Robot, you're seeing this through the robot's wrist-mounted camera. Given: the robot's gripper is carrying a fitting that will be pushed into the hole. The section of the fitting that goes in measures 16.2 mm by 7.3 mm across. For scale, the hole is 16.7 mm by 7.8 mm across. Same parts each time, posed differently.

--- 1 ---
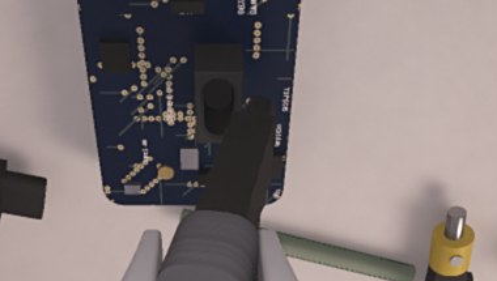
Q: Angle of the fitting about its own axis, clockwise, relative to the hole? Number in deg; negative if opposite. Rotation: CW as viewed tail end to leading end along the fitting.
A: 0
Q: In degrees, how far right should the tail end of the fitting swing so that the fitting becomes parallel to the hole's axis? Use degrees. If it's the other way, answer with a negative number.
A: 11
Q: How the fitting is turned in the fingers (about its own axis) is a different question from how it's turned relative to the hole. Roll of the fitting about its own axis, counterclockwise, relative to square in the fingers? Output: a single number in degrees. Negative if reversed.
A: -1

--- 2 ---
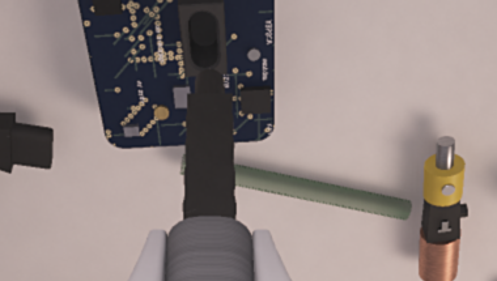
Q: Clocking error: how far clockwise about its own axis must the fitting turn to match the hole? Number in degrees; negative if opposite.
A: -4
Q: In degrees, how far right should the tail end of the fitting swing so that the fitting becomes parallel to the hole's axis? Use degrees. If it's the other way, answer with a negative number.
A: 0
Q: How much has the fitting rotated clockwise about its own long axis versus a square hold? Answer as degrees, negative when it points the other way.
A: 0

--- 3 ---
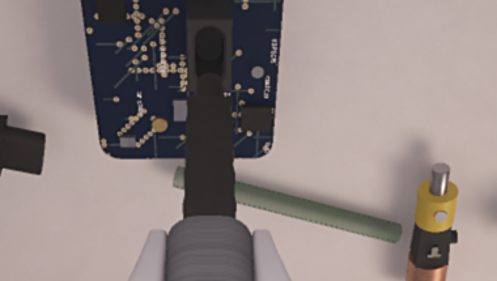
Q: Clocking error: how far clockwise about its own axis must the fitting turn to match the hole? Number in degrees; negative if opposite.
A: 0
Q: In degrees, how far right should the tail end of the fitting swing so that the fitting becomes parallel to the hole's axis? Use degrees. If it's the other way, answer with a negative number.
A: 0
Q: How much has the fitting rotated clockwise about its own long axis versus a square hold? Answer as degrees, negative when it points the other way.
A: 0

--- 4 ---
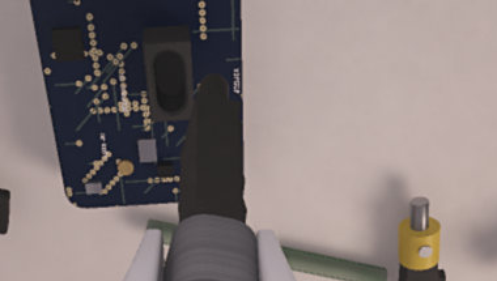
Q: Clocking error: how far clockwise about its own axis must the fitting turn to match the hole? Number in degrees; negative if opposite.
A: -16
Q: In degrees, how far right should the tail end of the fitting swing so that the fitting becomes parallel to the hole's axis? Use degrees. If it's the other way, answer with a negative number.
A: 4
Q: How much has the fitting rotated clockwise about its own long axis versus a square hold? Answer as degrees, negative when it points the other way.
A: 14

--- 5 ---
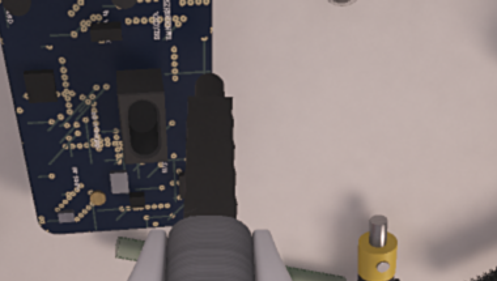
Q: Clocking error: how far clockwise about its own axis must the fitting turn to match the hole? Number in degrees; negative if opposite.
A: -1
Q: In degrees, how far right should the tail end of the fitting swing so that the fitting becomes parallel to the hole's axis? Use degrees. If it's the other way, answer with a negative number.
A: 7
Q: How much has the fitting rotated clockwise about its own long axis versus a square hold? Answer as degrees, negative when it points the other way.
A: 1

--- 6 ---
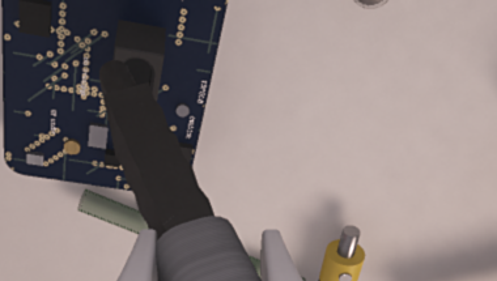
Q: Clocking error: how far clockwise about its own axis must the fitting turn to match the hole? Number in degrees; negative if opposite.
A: 15
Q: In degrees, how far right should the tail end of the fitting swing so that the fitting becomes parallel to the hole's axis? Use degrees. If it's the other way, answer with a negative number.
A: -21
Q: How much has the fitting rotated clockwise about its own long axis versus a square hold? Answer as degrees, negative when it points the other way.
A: -2

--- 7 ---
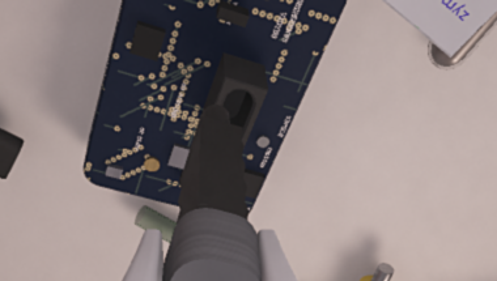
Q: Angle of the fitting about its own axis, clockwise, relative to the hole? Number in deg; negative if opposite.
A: -1
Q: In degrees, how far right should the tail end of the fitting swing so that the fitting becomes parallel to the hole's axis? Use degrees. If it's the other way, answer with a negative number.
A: 1
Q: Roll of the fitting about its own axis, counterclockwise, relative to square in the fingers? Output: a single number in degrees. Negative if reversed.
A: -17

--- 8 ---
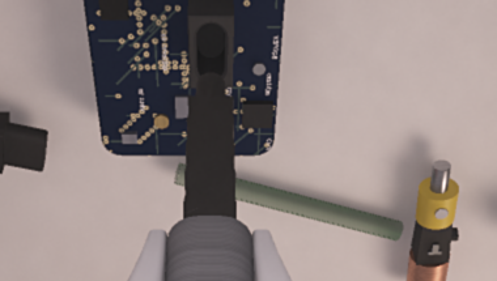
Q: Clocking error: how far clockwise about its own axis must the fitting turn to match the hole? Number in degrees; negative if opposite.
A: 0
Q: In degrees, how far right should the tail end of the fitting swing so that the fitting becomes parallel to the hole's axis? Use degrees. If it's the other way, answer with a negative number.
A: 0
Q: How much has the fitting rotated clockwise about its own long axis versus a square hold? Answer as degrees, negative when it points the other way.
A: 0
